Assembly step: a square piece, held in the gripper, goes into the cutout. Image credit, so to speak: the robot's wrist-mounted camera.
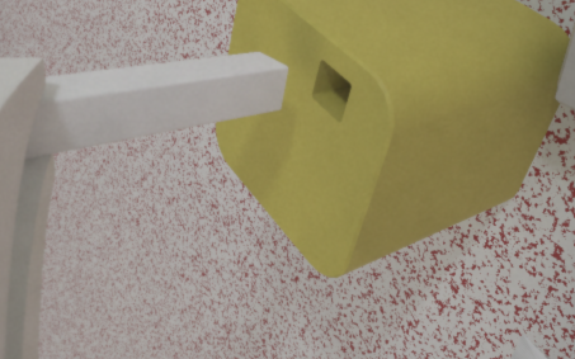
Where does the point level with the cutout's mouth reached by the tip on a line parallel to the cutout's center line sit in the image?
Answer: [309, 70]

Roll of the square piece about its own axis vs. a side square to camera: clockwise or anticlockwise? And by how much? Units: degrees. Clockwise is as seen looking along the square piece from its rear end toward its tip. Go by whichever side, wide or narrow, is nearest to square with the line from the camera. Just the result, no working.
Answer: 27.0 deg clockwise

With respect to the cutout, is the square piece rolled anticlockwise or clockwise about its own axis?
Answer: Anticlockwise

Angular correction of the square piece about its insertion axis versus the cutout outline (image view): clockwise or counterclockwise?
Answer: clockwise

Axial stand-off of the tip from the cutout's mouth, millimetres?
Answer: 12 mm

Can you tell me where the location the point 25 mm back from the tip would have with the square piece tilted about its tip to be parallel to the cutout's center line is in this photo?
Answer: [177, 102]

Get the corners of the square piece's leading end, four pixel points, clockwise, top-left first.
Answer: [261, 54], [288, 68], [281, 106], [254, 91]

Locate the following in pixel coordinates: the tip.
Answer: [271, 80]

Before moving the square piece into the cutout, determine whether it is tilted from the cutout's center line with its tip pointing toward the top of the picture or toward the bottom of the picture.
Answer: Down

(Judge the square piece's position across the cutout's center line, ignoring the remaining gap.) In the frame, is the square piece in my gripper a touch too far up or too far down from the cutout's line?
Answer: up

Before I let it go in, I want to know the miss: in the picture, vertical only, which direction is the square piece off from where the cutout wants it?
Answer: Up

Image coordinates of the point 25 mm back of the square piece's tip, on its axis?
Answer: [184, 93]

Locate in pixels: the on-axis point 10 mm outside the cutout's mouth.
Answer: [297, 100]

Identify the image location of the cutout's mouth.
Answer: [330, 91]

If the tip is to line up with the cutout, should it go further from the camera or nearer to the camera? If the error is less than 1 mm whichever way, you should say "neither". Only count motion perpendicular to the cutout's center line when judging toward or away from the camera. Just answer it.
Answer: Nearer

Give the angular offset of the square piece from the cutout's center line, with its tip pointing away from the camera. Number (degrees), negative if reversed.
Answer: 8.6

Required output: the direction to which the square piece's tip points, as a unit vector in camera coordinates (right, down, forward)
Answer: [0.77, -0.06, 0.63]
